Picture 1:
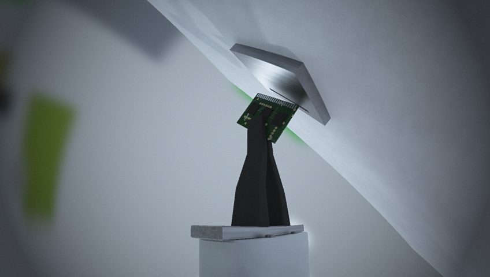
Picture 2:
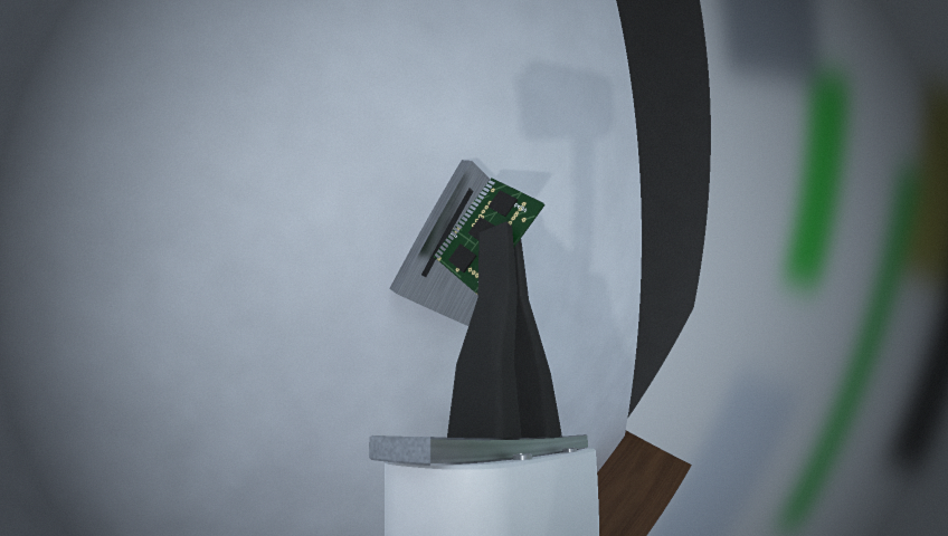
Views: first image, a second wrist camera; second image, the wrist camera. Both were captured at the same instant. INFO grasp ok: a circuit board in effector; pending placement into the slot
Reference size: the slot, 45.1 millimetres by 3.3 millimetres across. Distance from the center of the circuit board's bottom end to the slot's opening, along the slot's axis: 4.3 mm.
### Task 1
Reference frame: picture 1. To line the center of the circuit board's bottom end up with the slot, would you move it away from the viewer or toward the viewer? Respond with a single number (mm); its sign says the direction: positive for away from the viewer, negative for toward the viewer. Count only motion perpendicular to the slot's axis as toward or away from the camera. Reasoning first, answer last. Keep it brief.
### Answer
Picture 1: leading end at x=276, y=98, slot at x=287, y=98
Picture 2: leading end at x=463, y=217, slot at x=447, y=231
Let g be the gap along the axis, d the offset away from picture 1's camera, and s the offset to the right in picture 1
s ≈ -6.2 mm
In picture 1 it looks 5.3 mm out along the axis: 0.98 g + 0.19 d = 5.3
In picture 2 it looks -8.2 mm across the axis (down is positive): -0.83 d + 0.56 s = -8.2
Solving: g = 4.3 mm, d = 5.7 mm
Answer: -5.7

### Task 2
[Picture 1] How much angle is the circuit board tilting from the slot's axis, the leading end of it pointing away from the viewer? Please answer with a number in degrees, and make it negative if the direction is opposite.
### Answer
10
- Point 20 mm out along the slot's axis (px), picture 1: x=270, y=118
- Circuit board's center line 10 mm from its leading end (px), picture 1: x=269, y=108
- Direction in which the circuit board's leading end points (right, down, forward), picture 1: [0.57, -0.82, 0.06]
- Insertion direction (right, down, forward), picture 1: [0.64, -0.76, -0.12]
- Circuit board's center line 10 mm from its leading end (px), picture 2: x=476, y=226
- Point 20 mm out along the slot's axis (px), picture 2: x=477, y=242
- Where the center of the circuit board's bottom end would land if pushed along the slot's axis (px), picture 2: x=456, y=215
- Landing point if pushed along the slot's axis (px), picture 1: x=280, y=94
